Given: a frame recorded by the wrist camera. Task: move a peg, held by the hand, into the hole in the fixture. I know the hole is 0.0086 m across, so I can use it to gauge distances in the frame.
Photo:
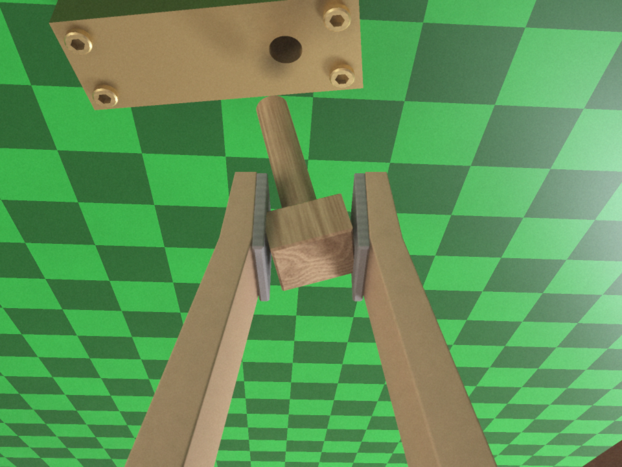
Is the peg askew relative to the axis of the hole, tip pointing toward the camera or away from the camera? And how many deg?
Away, 1.2°

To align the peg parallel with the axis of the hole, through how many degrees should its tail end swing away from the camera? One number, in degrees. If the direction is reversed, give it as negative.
1.2

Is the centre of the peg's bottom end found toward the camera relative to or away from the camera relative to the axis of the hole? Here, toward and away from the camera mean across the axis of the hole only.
Away

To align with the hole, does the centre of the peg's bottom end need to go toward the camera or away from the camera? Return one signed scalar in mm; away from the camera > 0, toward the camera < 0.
-11.7

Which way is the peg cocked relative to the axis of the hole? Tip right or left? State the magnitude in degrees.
Left, 13.2°

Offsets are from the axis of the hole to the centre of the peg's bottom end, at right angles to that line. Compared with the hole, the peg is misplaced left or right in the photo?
Left

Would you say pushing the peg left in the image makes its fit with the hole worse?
Yes

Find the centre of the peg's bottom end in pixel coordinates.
[271, 107]

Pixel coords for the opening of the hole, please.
[285, 49]

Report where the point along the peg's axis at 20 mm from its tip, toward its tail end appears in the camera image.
[287, 163]

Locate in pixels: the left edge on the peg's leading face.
[256, 109]

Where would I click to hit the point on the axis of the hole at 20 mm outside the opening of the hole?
[283, 103]

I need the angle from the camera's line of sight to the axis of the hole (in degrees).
38.0°

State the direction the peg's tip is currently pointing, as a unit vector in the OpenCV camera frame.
[-0.23, -0.79, 0.57]

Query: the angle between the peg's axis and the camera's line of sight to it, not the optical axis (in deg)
43.5°

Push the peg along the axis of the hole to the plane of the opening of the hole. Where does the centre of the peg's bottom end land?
[273, 84]

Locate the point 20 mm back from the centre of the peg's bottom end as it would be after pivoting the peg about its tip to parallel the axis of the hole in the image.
[268, 164]

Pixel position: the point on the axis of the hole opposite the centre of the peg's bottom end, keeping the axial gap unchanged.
[284, 73]

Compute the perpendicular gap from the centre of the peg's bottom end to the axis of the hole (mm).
12.0 mm
